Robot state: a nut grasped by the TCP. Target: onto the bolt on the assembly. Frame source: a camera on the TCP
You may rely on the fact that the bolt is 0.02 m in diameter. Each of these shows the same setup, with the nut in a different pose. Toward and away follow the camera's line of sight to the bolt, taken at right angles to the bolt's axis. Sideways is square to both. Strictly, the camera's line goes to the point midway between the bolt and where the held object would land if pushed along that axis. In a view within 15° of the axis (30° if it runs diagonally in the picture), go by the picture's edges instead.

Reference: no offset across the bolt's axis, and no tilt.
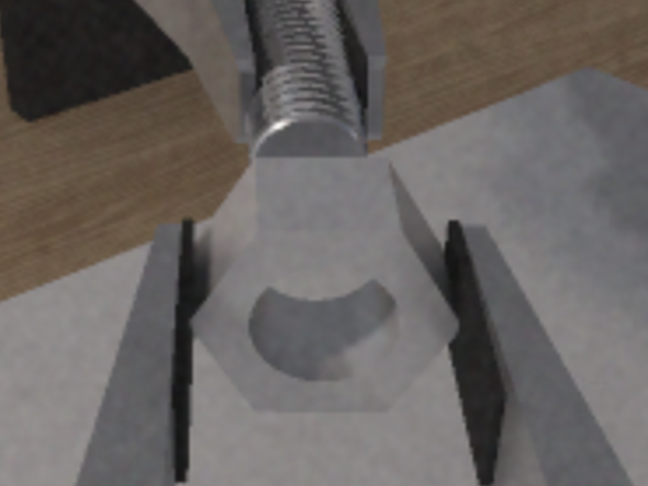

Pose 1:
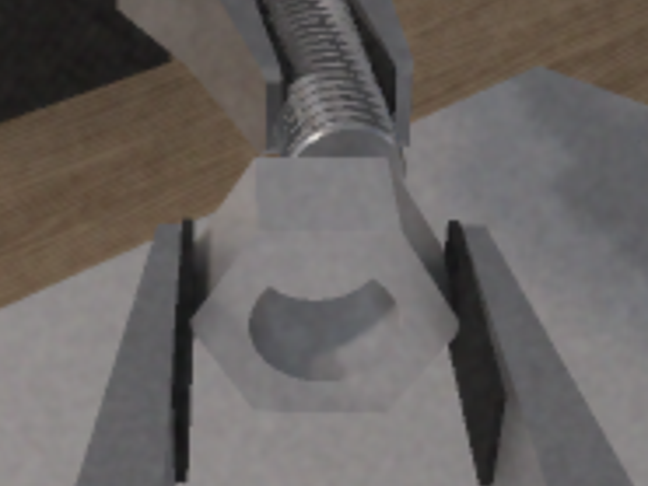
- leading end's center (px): (316, 246)
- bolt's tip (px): (346, 177)
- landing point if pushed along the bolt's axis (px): (304, 186)
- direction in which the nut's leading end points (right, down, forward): [0.03, -0.49, 0.87]

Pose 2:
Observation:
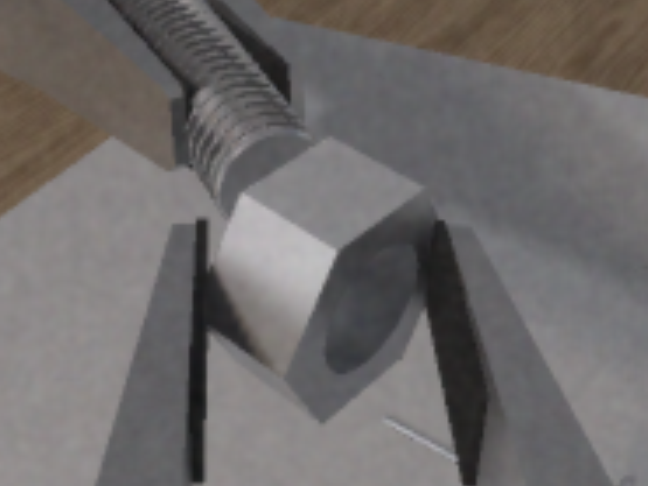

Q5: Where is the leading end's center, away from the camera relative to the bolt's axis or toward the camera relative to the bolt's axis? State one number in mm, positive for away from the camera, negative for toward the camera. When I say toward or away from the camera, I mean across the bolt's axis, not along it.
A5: -4
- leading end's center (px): (280, 249)
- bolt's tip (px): (272, 181)
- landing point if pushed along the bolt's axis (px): (238, 183)
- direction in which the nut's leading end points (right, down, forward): [-0.70, -0.38, 0.61]

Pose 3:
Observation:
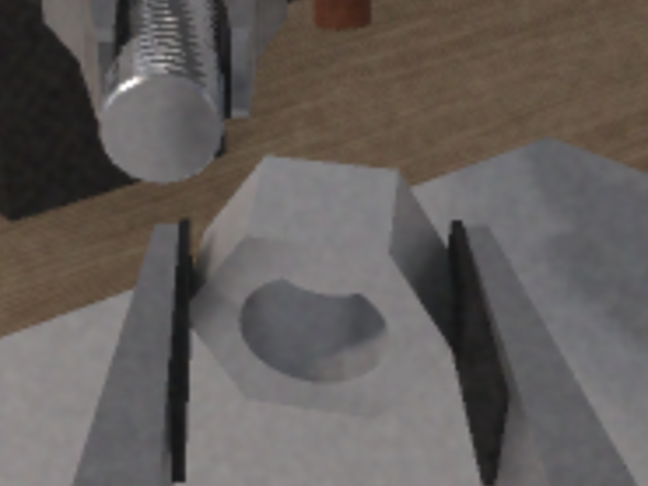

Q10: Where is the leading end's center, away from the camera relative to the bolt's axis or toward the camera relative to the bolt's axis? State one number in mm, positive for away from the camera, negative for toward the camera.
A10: 11
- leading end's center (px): (328, 245)
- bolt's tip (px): (160, 131)
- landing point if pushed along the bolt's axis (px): (321, 191)
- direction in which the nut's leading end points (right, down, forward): [0.21, -0.56, 0.80]
